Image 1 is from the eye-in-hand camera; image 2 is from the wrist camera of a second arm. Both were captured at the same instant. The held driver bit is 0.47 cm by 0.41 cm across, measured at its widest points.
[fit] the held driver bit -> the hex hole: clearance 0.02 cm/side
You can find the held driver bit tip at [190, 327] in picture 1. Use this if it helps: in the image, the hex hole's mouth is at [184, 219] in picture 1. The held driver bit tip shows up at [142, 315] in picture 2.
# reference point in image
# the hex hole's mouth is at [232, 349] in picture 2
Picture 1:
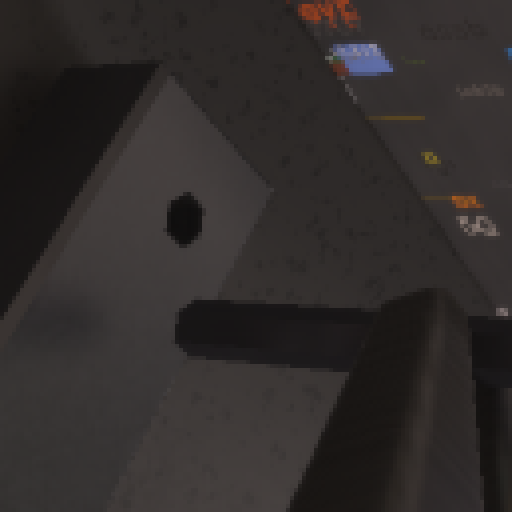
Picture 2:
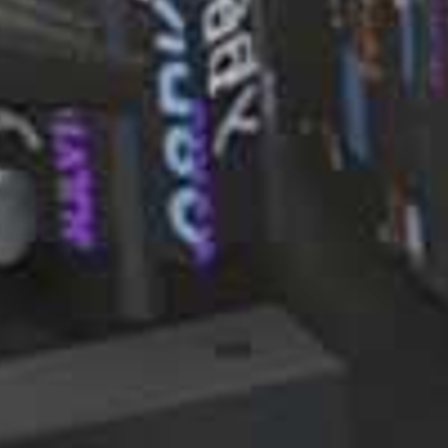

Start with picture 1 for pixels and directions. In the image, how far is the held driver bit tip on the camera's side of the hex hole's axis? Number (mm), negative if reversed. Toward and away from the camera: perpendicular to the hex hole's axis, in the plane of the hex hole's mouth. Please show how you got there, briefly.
Picture 1: tip at [190, 327], hex hole at [184, 219]
Picture 2: tip at [142, 315], hex hole at [232, 349]
Let g be the gap along the axis, d the offset away from picture 1's camera, and s the offset downward in picture 1
s ≈ 9.0 mm
In picture 1 it looks 1.0 mm out along the axis: 0.69 g + 0.72 d - 0.03 s = 1.0
In picture 2 it looks 4.4 mm out along the axis: 0.92 g - 0.25 d - 0.31 s = 4.4
Solving: g = 6.6 mm, d = -4.5 mm
=> +4.5
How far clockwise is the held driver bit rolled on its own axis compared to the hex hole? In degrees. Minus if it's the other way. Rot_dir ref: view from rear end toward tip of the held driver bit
+1
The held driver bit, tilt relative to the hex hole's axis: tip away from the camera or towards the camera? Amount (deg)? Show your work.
If it were straight, the held driver bit would be seen about 45° from end-on
It's seen about 45° from end-on
Its rear end leans 45 - 45 = 0°
=> 0°
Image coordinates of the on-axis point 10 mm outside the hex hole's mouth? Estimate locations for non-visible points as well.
[266, 221]
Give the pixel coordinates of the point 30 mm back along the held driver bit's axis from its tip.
[486, 351]
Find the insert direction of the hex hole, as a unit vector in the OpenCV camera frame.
[-0.82, 0.09, 0.57]
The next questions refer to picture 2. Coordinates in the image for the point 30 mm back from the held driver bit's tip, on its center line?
[119, 45]
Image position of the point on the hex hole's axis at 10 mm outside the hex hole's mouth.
[225, 264]
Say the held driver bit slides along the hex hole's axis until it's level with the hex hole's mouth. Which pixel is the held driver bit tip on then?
[147, 372]
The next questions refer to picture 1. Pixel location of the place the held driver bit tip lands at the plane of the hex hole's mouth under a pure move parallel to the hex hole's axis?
[136, 323]
